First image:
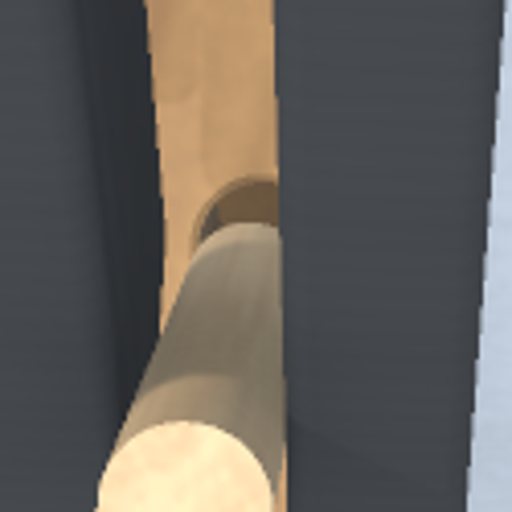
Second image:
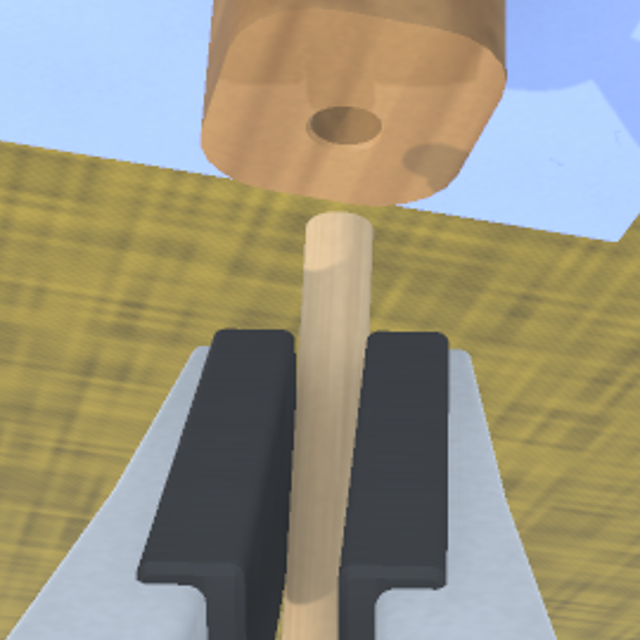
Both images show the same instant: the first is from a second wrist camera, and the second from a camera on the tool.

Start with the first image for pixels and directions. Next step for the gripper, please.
It's lined up and straight, so guide it straight in.
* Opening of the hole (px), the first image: (263, 249)
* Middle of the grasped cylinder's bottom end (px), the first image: (250, 286)
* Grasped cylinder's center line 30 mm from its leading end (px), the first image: (200, 456)
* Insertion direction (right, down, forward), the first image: [0.01, -0.25, 0.97]
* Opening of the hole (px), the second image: (345, 129)
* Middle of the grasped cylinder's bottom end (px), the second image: (339, 229)
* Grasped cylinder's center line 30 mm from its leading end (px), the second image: (321, 612)
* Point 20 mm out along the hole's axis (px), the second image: (335, 359)
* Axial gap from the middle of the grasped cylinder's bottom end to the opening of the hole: 9.0 mm
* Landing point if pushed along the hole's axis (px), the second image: (344, 129)
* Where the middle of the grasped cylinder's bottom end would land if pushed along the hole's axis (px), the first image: (260, 249)
